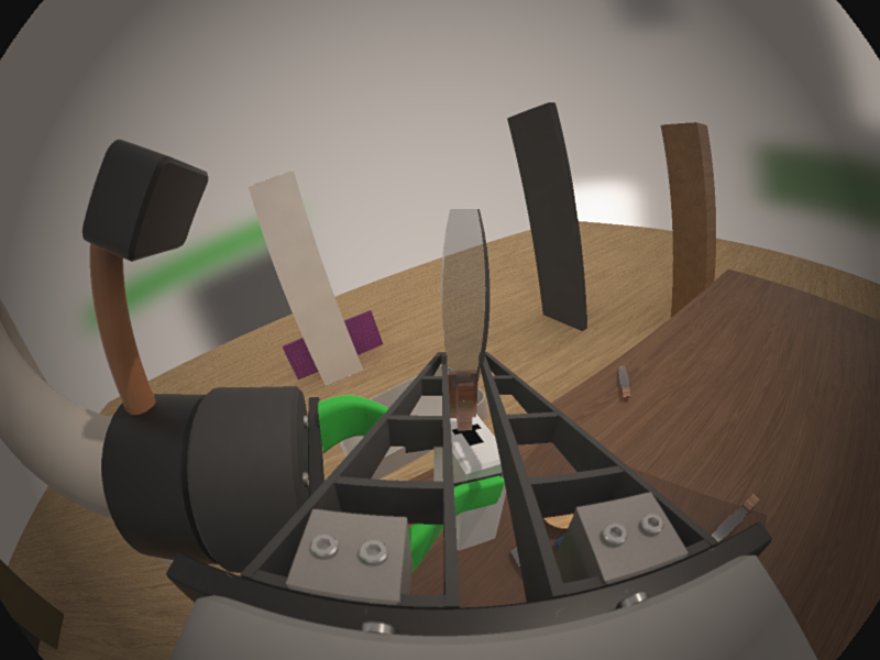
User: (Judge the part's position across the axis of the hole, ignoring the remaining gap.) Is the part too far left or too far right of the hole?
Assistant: left
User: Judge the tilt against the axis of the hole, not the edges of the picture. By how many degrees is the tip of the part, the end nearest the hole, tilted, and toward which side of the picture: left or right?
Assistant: 1.7° to the right
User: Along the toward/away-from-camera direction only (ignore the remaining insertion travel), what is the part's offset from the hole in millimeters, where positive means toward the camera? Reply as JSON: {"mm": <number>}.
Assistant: {"mm": -1.2}
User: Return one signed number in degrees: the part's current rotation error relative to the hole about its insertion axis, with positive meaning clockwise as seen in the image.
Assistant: 17.0
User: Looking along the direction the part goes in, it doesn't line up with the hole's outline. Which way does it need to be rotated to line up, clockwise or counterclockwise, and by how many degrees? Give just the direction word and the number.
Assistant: counterclockwise 17.0
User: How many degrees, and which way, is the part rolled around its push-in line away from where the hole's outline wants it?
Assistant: 17.0° clockwise.
